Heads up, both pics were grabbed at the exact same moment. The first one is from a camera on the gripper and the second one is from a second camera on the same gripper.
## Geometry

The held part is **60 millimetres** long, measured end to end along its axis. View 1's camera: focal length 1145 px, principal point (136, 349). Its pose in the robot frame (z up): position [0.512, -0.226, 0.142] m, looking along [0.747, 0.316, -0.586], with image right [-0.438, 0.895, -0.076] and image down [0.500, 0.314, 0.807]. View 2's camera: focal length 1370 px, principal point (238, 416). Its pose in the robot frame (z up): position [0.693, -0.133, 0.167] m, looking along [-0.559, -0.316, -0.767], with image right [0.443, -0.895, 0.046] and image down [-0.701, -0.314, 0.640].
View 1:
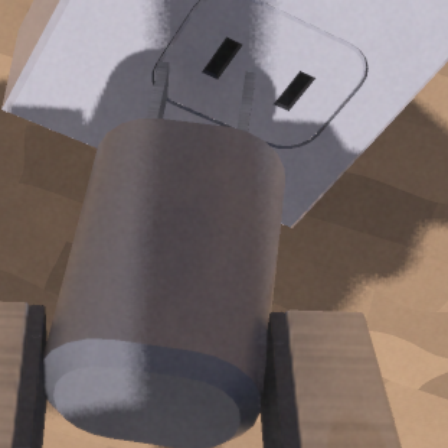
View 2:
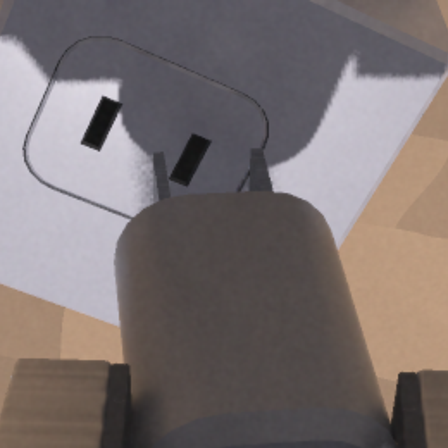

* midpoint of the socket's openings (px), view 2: (146, 142)

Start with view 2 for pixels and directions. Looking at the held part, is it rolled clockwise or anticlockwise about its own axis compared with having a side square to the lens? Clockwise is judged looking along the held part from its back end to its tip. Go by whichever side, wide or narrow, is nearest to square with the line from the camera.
clockwise
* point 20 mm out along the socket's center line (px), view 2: (145, 223)
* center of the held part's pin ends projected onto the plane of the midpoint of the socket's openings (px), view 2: (205, 153)
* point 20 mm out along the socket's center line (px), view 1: (256, 170)
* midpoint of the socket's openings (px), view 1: (258, 75)
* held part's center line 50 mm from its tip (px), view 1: (158, 344)
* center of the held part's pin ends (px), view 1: (206, 82)

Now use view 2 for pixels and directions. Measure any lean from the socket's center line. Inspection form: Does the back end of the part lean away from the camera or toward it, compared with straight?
The back end leans 2° away from the camera.

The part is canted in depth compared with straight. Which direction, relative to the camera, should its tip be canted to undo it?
Away from the camera

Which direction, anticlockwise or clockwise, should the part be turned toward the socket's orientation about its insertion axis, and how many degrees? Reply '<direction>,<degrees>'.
clockwise,25

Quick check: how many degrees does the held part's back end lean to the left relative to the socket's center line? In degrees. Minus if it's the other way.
-5
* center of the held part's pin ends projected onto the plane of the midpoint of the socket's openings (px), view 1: (207, 63)
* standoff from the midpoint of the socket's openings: 4 mm

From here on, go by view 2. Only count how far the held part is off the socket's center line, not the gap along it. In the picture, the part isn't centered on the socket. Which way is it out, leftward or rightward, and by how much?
Rightward, 8 mm
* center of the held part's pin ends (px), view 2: (206, 169)
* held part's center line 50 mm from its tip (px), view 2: (258, 428)

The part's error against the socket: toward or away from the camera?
Away

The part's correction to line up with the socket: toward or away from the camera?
Toward
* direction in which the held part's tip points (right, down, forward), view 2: [-0.12, -0.67, 0.74]
